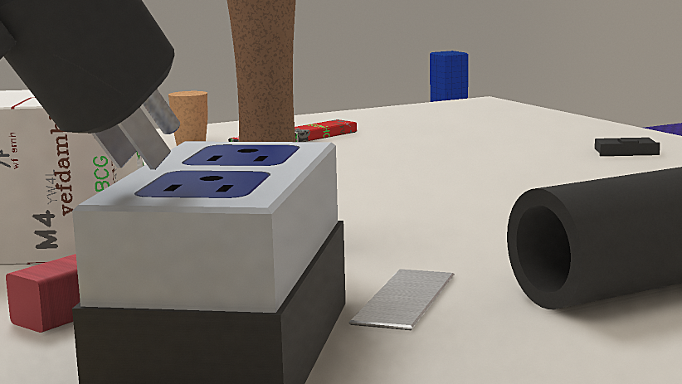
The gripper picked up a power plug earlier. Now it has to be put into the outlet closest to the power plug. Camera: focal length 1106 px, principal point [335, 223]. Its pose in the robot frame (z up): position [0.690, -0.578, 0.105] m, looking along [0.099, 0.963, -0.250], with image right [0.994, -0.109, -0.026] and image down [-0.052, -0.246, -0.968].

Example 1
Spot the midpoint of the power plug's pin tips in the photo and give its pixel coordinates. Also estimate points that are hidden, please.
[157, 145]
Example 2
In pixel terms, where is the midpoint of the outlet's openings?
[204, 183]
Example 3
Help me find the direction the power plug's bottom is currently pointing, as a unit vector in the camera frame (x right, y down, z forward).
[0.45, 0.71, 0.55]
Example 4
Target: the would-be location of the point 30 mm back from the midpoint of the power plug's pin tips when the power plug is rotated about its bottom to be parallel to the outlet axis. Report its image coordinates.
[149, 15]
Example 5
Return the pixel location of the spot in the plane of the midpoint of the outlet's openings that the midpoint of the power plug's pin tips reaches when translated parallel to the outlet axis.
[160, 189]
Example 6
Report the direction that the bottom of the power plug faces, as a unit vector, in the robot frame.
[0.46, 0.30, -0.83]
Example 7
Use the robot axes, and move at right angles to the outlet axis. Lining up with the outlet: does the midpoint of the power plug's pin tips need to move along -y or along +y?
+y
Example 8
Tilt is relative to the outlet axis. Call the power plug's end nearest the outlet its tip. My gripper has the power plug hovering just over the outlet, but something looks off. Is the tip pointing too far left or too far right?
Too far right.
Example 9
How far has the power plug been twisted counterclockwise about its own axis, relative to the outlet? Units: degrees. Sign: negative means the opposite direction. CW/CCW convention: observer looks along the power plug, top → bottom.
-31.4
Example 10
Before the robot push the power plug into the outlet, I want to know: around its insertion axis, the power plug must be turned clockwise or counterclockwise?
Counterclockwise
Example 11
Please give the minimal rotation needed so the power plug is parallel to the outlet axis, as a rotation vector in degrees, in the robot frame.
[-18, 28, 0]
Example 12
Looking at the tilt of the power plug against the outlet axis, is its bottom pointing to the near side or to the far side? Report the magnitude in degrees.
Far side, 19.0 degrees
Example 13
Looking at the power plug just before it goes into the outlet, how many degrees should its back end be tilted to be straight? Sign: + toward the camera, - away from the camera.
-19.0°
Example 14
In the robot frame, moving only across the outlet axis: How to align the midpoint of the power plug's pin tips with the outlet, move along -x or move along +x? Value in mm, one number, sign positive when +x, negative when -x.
10.3
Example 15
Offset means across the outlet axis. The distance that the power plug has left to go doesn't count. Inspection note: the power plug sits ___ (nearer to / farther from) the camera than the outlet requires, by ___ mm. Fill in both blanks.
Nearer to, 3.7 mm
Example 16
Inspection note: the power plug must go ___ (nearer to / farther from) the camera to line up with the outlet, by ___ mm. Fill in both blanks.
Farther from, 3.7 mm
